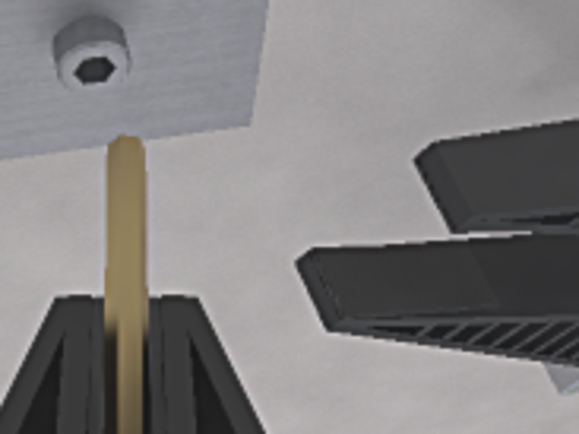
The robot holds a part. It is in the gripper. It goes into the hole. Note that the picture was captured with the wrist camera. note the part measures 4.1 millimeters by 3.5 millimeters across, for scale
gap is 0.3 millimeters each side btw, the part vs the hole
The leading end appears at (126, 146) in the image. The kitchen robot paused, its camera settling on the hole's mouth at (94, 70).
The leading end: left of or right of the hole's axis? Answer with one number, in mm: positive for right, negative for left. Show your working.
Leading end at (126, 146), hole at (94, 70)
Gap along the axis ≈ 11.0 mm
Pushed straight in, it lands at (107, 66)
Its miss has a component of 13.3 px right
Scale that way ≈ 9.38 px/mm
Offset = 13.3 / 9.38 = 1.4 mm
Answer: 1.4
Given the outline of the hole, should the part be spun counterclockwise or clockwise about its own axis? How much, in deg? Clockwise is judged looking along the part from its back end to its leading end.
Can't tell exactly from this view: somewhere between 2 deg clockwise and 27 deg counterclockwise. I'd look again from closer, or from another side.
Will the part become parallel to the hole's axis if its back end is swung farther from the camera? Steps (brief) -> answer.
If it were straight, the part would be seen about 52° from end-on
It's seen about 45° from end-on
Its back end leans 52 - 45 = 7° closer to the camera, so its leading end points farther from the camera
Answer: Yes
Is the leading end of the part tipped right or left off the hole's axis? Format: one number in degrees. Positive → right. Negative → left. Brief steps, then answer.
Leading end at (126, 146)
30 mm back along its center line: (126, 394)
If it were straight, that would be at (188, 407)
The difference has a component of 56.6 px left
At about 11.38 px/mm, that's 56.6 / 11.38 = 5.0 mm
Its back end leans asin(5.0 / 30) = 10° that way, so its leading end points right
Answer: 10
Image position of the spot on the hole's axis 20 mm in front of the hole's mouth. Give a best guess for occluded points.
(129, 221)
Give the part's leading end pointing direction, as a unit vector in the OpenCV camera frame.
[0.00, -0.78, 0.63]
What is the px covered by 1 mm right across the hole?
9.4
